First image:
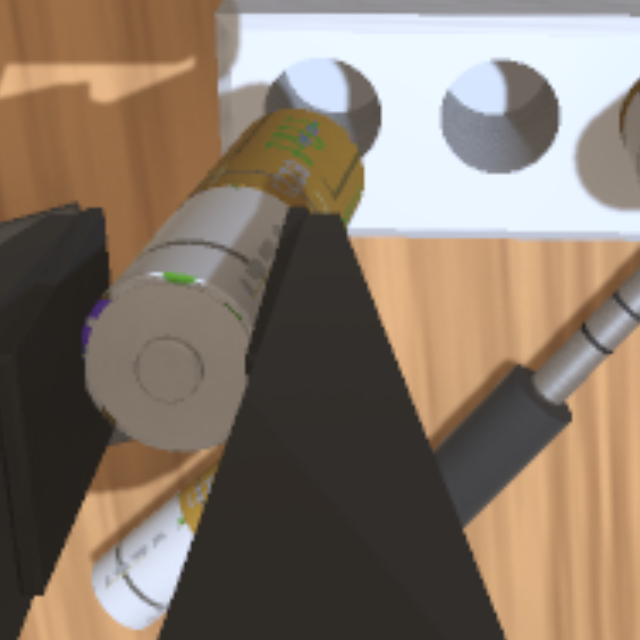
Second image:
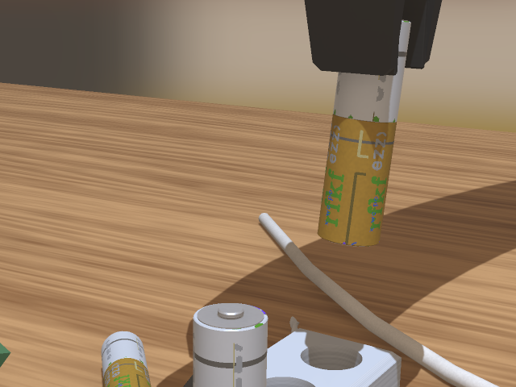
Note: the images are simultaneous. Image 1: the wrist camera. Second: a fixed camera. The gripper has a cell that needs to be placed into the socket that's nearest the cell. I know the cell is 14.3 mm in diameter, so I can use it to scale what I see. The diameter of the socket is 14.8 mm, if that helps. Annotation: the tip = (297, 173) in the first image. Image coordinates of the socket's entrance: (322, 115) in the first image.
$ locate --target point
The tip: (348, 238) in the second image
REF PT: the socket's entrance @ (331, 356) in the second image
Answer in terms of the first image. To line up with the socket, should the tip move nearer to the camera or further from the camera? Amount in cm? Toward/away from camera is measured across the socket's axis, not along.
Further, 0.3 cm

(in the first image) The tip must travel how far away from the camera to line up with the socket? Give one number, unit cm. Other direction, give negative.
+0.3

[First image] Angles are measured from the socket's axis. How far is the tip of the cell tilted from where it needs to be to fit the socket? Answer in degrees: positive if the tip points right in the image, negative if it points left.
+6°

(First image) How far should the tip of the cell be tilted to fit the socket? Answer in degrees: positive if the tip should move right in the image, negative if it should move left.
-6°

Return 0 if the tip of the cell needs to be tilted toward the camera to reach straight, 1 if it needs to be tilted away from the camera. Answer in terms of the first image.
0

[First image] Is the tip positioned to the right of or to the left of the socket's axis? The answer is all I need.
Left

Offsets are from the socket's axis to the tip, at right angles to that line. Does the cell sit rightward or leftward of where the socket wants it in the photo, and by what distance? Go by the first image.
Leftward, 1 mm

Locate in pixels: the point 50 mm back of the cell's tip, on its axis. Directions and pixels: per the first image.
(171, 366)

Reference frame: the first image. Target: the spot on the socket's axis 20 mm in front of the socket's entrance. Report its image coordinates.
(307, 169)

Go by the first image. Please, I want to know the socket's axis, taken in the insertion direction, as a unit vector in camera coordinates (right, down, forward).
[0.05, -0.36, 0.93]

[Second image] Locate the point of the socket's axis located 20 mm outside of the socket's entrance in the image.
(334, 277)

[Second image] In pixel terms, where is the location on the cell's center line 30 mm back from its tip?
(366, 108)

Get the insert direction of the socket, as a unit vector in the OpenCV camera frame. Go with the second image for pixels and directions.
[-0.02, 0.97, 0.24]

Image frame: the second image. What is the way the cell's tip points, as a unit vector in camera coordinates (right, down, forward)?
[-0.11, 0.97, 0.20]

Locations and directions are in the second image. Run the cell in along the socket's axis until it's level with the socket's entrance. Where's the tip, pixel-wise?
(342, 359)

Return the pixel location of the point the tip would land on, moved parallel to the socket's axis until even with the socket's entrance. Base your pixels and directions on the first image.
(321, 92)
